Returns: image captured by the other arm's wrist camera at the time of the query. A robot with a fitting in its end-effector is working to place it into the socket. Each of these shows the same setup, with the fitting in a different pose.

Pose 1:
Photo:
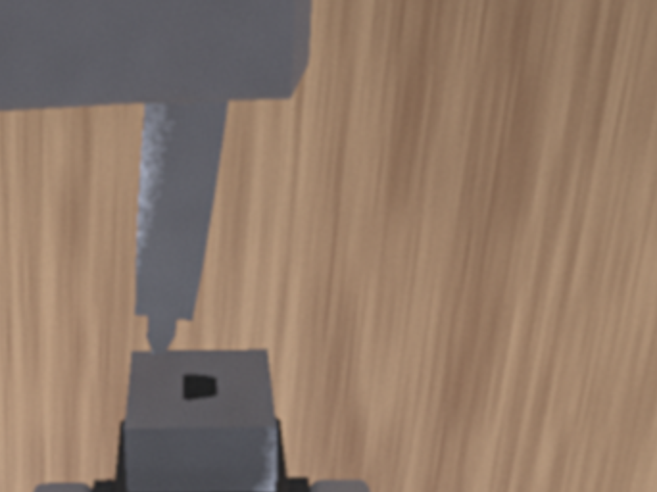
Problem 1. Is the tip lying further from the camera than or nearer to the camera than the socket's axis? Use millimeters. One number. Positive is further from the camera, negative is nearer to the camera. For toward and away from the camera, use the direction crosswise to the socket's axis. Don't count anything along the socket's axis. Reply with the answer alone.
-1.8
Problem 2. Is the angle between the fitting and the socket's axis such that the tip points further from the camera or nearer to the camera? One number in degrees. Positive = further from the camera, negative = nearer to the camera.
8
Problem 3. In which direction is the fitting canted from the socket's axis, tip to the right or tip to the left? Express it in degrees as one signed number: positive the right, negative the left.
-7

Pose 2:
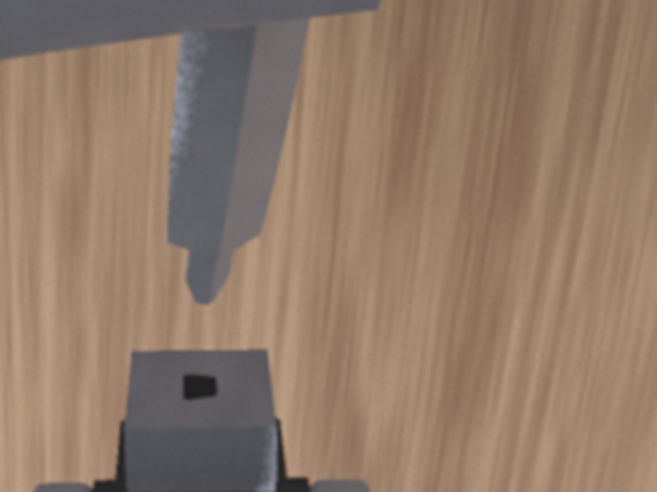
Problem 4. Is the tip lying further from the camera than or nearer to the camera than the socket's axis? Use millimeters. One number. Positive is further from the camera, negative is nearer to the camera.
-1.7
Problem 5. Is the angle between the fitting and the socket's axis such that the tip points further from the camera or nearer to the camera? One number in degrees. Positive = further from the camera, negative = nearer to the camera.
-1
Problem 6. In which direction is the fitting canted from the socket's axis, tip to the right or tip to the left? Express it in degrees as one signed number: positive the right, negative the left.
-9

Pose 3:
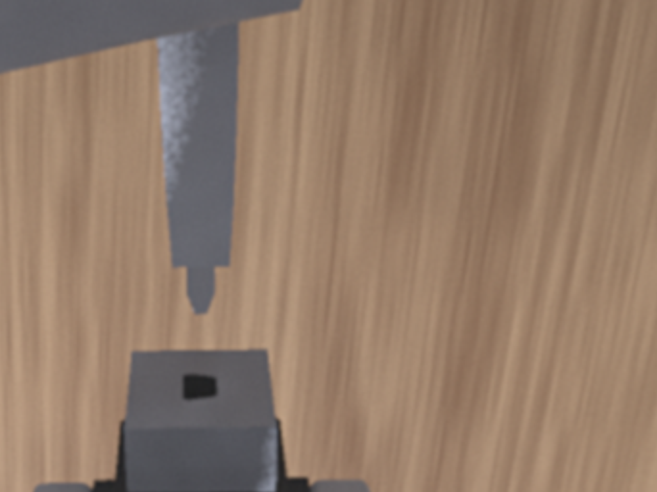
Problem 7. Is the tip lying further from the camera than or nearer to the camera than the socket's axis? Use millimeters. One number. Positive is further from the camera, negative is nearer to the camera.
0.0
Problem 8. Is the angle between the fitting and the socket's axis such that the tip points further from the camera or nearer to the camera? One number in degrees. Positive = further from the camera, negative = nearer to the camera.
0
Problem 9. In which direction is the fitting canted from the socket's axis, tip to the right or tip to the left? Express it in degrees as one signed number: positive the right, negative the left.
0

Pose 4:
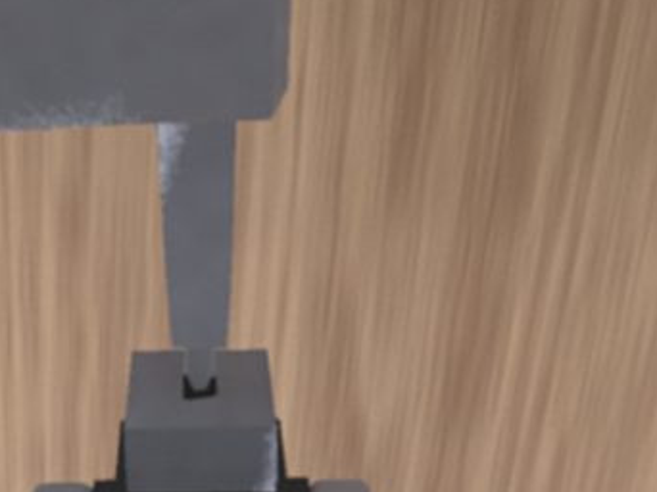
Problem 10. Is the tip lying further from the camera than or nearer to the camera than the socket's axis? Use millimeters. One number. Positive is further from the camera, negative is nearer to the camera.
0.0
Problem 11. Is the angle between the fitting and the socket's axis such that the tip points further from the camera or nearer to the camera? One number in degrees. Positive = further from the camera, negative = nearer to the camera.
0
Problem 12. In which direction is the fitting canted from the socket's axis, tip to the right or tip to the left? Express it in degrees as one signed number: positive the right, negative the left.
0

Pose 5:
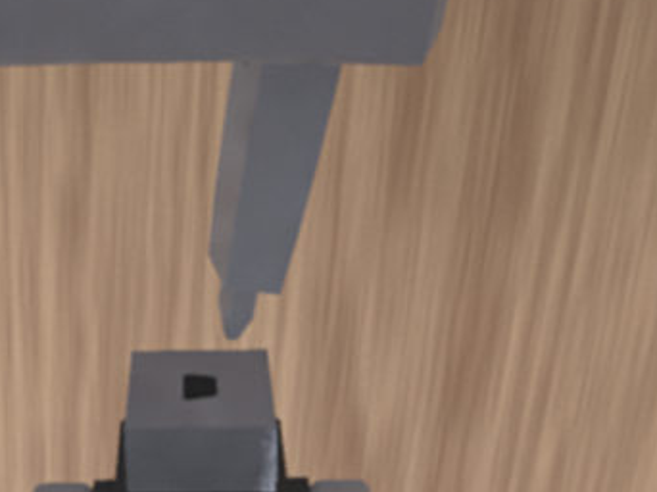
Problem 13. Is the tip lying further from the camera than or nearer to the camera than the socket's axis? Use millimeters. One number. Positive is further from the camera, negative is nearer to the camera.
-2.3
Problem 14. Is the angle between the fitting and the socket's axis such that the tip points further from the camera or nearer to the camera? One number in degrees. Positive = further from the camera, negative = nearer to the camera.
-3
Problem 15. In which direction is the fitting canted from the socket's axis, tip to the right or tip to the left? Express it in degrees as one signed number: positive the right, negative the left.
-10
